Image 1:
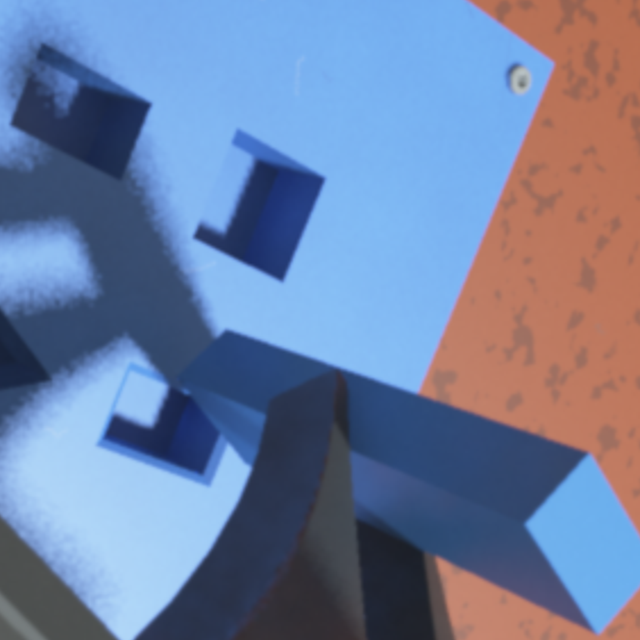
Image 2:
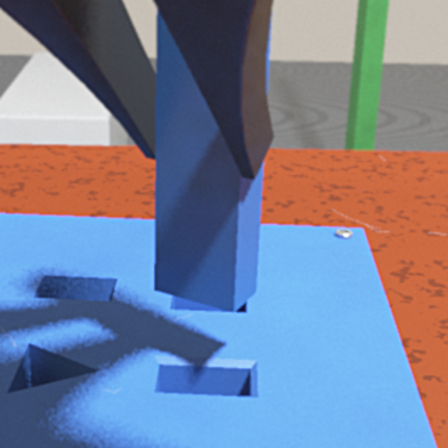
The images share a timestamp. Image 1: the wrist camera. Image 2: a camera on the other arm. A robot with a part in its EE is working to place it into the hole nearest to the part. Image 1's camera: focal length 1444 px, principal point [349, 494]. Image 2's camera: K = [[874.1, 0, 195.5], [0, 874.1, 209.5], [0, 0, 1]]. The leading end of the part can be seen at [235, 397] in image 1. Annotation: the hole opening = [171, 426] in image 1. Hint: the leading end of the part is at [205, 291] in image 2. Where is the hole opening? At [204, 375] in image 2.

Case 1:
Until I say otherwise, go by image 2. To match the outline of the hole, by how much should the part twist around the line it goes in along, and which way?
Anticlockwise, 26°.
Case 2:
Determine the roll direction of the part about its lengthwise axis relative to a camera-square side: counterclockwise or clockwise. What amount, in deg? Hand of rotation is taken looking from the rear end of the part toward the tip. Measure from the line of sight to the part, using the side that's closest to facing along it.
clockwise, 27 degrees
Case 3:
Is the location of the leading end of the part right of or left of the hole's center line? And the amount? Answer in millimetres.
left, 0.3 mm
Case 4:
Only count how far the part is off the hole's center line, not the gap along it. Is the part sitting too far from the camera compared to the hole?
Yes
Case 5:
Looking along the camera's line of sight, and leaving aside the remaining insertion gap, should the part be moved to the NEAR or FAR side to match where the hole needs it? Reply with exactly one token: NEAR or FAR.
NEAR
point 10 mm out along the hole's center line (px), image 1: [204, 442]
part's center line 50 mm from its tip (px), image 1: [468, 494]
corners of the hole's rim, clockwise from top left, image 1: [133, 371], [233, 412], [206, 478], [105, 440]
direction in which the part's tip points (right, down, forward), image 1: [-0.55, -0.26, 0.79]
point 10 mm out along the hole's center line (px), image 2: [205, 327]
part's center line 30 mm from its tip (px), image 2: [210, 135]
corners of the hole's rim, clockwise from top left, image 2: [159, 359], [251, 363], [251, 393], [154, 389]
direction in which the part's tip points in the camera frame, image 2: [-0.03, 0.93, 0.37]
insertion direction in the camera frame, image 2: [-0.03, 0.93, 0.37]
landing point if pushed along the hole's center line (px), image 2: [203, 355]
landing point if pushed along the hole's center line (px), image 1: [188, 377]
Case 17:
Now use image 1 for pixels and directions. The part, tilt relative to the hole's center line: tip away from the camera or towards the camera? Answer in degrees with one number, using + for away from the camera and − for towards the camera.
0
